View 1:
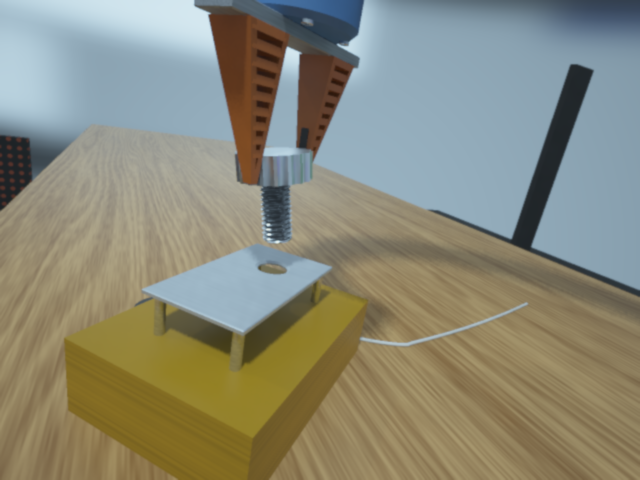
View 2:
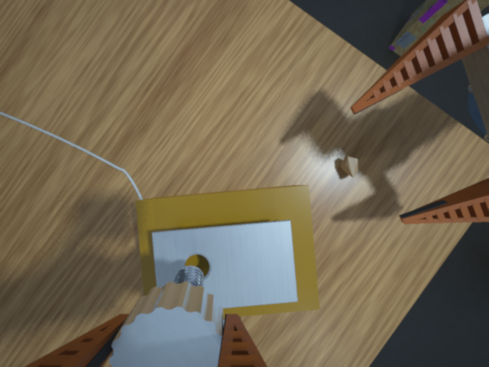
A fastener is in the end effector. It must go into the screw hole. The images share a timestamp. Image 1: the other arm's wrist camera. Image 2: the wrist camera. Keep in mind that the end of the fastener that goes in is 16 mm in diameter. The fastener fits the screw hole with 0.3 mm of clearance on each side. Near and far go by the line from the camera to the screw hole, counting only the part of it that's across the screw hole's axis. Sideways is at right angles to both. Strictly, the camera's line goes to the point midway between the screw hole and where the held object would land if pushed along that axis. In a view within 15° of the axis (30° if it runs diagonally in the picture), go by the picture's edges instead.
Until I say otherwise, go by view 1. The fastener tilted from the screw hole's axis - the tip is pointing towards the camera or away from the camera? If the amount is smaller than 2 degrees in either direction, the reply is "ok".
ok
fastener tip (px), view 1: x=277, y=239
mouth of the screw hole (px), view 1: x=272, y=267
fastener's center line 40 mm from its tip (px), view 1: x=274, y=163
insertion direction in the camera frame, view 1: [-0.16, 0.94, 0.31]
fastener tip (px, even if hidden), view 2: x=190, y=278
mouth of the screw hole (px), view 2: x=196, y=267
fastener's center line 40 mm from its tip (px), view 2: x=173, y=341
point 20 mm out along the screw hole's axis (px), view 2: x=188, y=282
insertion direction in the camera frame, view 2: [0.00, 0.00, 1.00]
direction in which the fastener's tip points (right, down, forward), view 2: [-0.11, -0.13, 0.99]
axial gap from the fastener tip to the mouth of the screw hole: 17 mm
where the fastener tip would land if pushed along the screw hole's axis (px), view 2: x=197, y=266
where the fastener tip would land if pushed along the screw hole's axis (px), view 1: x=273, y=267
